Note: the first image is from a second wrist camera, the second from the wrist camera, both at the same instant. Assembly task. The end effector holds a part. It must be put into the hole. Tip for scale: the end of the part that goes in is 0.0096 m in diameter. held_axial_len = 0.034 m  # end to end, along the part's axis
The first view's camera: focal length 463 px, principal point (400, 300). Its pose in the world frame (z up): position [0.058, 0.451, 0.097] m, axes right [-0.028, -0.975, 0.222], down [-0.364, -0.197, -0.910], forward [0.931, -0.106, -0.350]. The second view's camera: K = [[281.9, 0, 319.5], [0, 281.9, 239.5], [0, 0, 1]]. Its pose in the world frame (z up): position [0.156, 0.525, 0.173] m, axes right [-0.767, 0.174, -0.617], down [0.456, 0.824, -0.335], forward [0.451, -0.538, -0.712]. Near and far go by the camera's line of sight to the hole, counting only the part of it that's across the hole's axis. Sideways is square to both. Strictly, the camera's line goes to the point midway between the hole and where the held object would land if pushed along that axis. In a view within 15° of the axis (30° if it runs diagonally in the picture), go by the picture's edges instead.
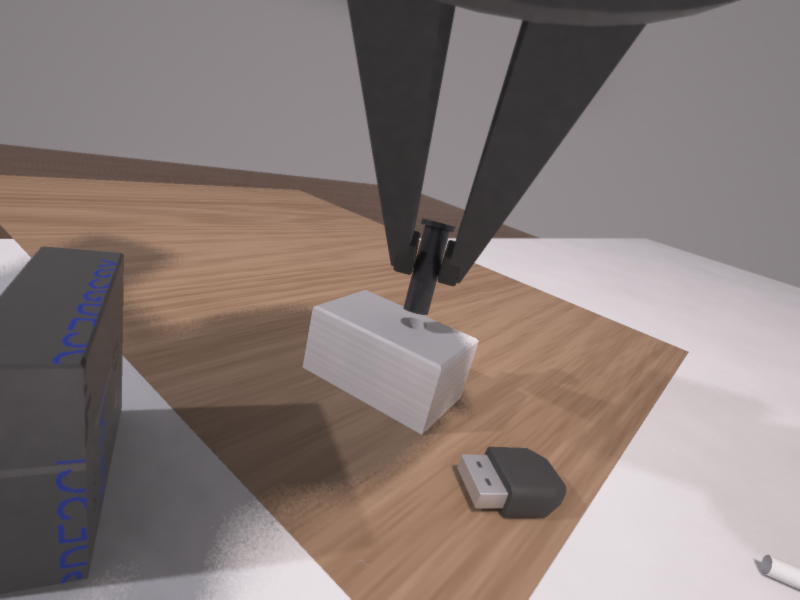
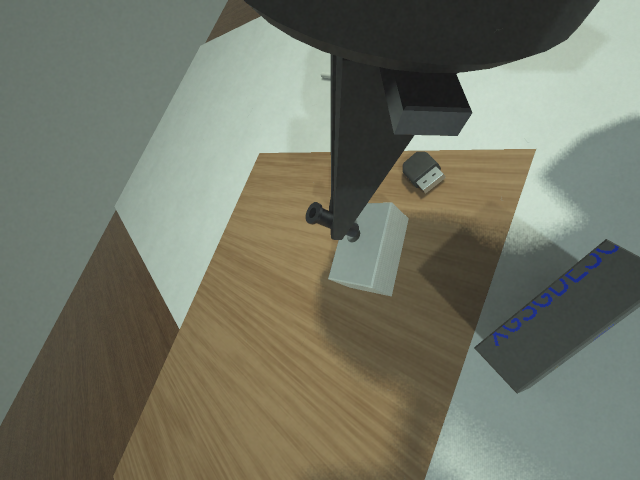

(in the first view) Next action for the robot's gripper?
Tilt the part's tail end 11.2° nearer to the camera, pivoting on its tip. Shift the part 0.41 cm further from the camera. Then slide it straight in.
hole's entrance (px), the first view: (413, 323)
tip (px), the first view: (415, 311)
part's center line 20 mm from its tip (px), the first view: (429, 259)
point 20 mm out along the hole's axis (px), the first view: (426, 275)
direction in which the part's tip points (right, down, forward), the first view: [-0.24, 0.96, 0.16]
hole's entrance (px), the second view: (353, 235)
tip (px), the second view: (353, 229)
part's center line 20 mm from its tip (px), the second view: (330, 220)
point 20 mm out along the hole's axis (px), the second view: (336, 223)
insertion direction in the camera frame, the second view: [0.62, 0.33, 0.71]
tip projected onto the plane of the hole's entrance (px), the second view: (358, 233)
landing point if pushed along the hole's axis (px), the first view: (411, 326)

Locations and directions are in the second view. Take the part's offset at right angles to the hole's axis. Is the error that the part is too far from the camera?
No

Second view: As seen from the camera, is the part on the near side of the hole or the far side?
near
